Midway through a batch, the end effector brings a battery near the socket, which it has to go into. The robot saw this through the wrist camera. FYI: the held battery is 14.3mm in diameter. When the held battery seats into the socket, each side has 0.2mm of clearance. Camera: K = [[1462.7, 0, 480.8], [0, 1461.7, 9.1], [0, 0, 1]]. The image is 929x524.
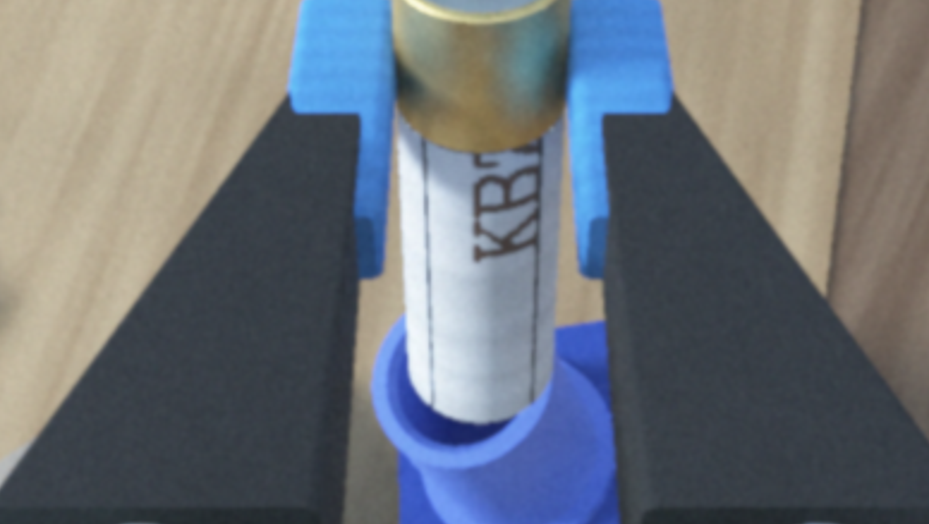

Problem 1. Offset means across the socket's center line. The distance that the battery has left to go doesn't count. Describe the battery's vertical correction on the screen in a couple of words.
Move it up

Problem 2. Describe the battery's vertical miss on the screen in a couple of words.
Too far down

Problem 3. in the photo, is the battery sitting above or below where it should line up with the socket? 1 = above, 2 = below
2

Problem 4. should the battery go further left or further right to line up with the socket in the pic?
further left

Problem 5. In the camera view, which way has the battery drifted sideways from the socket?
To the right

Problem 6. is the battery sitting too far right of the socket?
yes

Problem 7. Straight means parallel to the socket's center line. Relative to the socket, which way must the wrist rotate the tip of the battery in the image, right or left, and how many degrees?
Right, 14 degrees

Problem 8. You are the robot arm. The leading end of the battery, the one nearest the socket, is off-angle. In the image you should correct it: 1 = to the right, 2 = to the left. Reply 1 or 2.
1

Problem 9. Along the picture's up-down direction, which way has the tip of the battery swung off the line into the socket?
Downward

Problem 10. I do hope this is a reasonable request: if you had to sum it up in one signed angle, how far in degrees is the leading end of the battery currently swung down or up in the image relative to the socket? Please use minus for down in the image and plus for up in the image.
-17°

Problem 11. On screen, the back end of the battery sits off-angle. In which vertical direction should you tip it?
Down
